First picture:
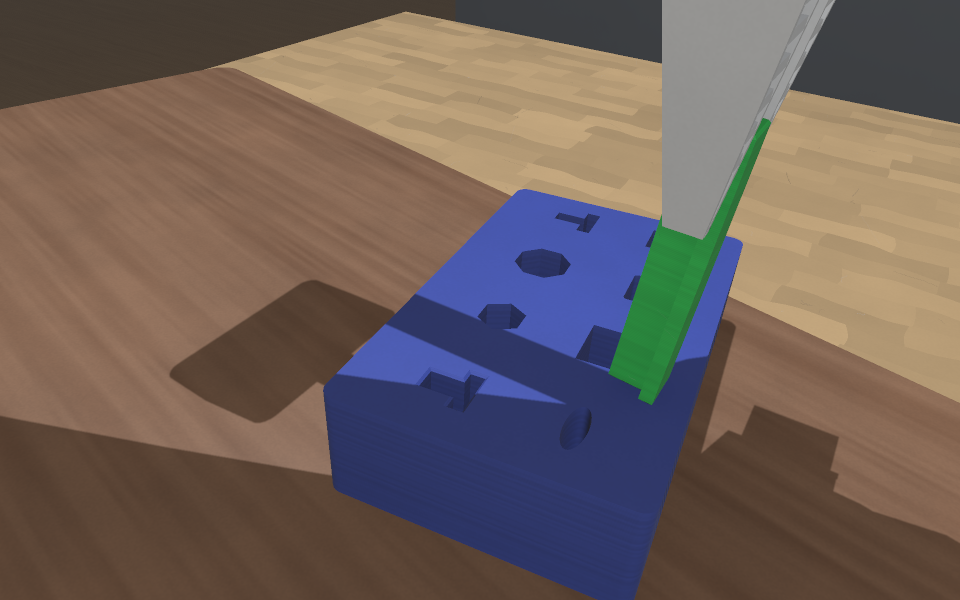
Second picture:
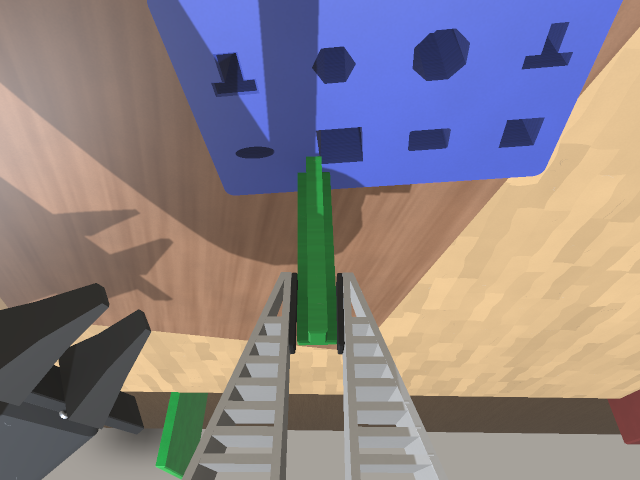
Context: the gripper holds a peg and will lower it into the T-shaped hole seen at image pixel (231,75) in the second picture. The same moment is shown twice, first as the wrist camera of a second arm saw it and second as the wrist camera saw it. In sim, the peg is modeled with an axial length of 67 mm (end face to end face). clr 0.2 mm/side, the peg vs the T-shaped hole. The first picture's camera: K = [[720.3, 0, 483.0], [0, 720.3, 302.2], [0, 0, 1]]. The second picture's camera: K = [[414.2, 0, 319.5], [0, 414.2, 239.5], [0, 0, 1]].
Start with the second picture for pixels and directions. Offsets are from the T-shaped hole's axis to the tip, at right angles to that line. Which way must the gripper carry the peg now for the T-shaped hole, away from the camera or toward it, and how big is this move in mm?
Toward the camera, 32.7 mm.

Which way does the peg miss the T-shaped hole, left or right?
right

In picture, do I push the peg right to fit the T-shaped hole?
No

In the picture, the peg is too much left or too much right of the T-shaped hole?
Too much right

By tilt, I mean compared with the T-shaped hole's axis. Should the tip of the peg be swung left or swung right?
It should be swung right.

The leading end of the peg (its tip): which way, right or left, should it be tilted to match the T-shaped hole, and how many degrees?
Right, 3°

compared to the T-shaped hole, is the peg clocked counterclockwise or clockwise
clockwise

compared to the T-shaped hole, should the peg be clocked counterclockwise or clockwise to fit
counterclockwise

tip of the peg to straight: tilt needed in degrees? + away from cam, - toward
+5°

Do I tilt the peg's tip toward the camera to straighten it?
No.

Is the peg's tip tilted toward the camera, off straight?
Yes.
